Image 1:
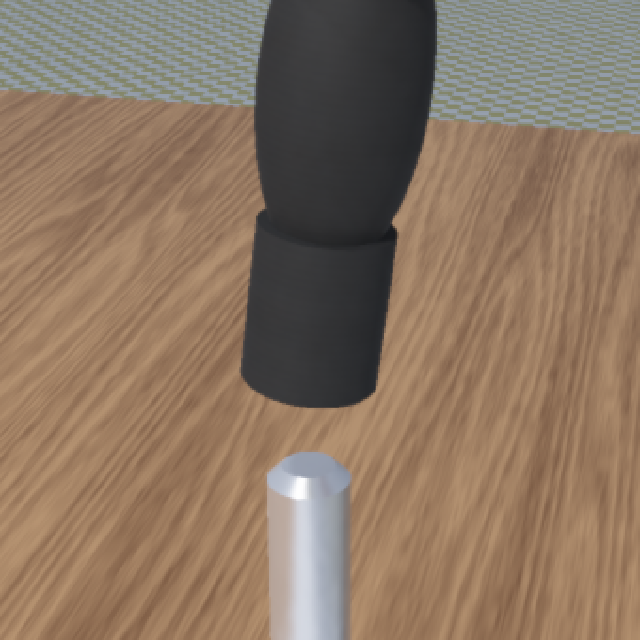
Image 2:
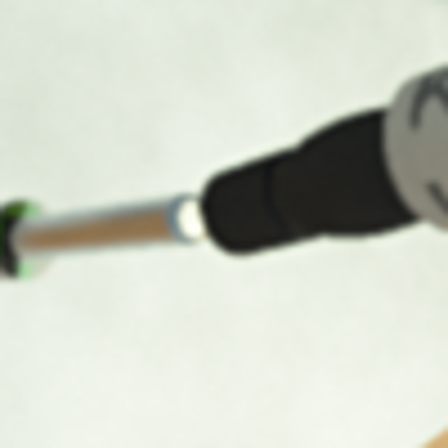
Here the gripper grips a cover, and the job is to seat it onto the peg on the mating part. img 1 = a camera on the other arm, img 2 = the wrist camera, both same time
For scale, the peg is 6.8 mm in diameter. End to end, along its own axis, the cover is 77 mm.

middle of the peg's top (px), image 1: x=308, y=464
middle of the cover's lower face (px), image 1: x=308, y=379
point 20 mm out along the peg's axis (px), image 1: x=306, y=233
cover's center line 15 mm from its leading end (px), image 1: x=330, y=200
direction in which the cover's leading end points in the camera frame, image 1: [-0.13, 0.92, 0.36]
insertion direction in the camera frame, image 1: [-0.01, 0.92, 0.40]
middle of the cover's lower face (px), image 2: x=234, y=213
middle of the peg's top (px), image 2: x=194, y=218
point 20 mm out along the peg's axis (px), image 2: x=306, y=206
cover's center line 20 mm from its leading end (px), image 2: x=344, y=181
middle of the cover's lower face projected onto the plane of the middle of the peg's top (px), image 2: x=194, y=217
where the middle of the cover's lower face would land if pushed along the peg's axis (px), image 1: x=309, y=464

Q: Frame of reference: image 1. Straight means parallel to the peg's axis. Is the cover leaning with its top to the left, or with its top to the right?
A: Top to the right

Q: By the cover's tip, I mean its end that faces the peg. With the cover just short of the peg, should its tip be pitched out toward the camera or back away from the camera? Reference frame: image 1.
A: Back away from the camera

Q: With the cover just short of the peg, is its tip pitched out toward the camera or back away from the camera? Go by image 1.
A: Out toward the camera

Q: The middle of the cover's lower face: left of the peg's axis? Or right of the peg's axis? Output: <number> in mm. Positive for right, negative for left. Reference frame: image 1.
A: 0.0

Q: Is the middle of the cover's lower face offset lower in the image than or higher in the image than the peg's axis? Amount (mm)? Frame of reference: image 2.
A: 0.1 mm higher
